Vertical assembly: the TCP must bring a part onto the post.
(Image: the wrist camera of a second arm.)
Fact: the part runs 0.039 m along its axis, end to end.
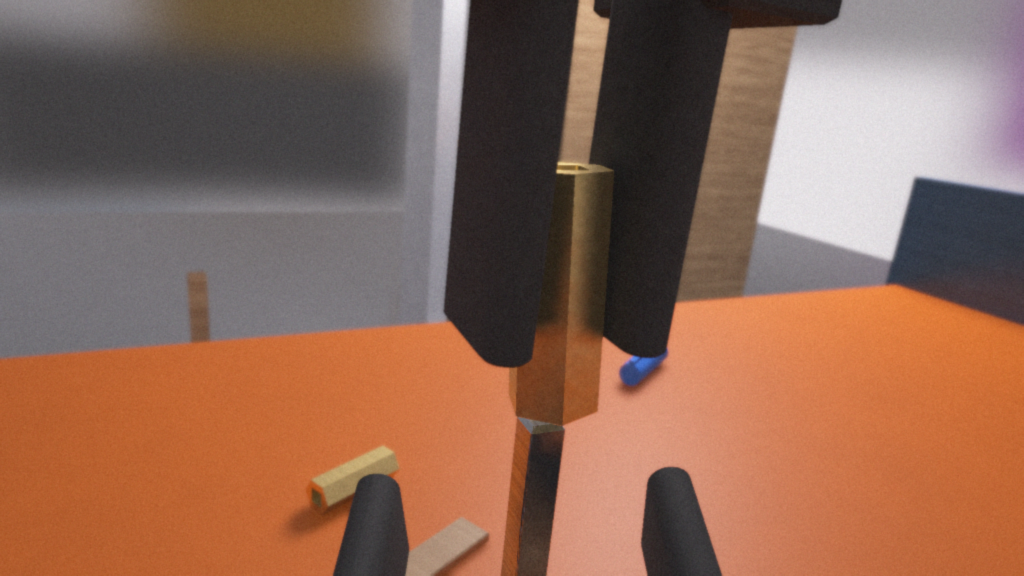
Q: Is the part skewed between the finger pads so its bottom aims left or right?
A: right

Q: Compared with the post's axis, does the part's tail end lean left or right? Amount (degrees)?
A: 4° left

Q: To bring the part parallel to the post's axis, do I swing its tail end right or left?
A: right

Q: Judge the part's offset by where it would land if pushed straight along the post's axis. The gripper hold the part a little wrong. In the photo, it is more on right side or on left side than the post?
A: Right side

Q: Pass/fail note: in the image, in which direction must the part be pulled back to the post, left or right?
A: Left

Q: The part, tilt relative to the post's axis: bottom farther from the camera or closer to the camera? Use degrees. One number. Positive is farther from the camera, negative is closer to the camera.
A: 0

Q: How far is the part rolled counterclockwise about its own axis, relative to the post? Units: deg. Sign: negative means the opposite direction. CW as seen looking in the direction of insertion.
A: -14

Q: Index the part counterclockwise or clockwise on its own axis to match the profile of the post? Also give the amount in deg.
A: 14° counterclockwise
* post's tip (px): (541, 417)
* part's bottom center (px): (551, 404)
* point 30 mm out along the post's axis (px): (561, 242)
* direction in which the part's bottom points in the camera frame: [-0.02, 0.96, 0.29]
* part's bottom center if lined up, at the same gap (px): (543, 402)
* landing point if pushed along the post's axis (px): (550, 419)
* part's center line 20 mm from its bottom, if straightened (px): (565, 288)
